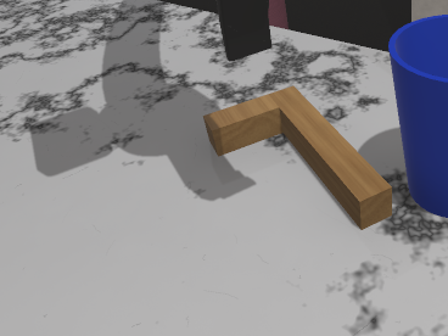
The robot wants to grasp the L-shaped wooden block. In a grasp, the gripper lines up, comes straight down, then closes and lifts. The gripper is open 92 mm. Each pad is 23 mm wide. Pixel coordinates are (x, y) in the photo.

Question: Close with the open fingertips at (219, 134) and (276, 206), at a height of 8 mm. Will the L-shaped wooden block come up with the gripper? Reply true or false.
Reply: false
